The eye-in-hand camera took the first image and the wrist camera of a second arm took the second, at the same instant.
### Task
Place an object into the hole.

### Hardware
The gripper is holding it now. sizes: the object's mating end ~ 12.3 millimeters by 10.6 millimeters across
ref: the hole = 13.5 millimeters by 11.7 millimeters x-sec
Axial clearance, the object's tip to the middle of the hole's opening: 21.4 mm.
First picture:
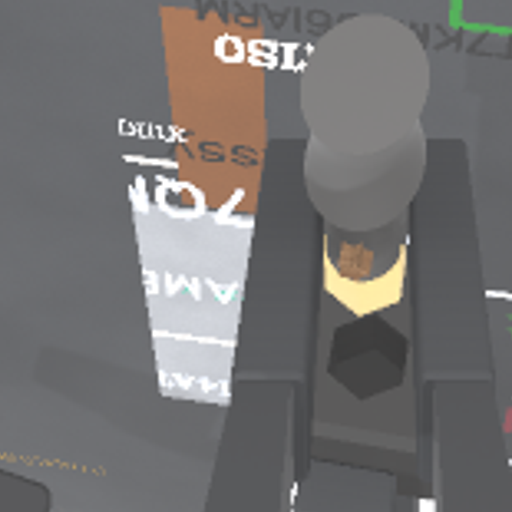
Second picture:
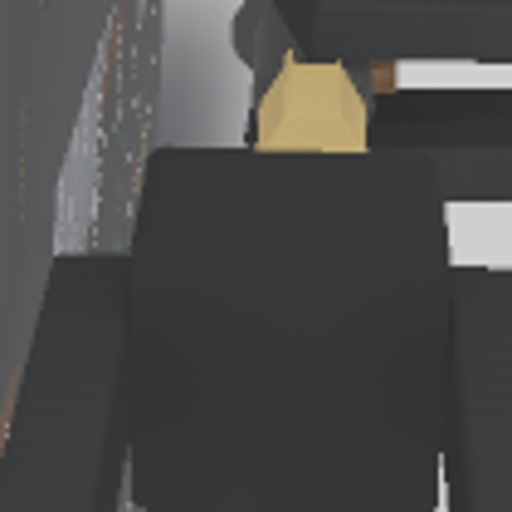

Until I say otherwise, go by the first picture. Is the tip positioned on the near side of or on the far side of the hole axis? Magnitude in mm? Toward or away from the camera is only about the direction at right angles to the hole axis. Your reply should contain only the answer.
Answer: 0.4 mm to the far side
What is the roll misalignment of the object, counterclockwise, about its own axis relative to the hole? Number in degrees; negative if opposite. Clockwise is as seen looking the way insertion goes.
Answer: 0
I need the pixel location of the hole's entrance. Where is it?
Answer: (368, 355)
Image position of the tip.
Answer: (366, 276)
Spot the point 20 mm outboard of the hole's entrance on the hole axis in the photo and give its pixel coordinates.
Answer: (367, 284)
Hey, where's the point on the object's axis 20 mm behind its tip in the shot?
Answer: (365, 193)
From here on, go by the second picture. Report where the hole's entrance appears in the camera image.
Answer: (312, 277)
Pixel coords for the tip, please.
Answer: (311, 156)
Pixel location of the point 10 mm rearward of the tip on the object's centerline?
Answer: (312, 109)
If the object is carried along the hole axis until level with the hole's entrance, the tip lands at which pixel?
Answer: (309, 275)
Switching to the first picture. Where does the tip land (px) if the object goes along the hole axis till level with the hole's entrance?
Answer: (366, 353)
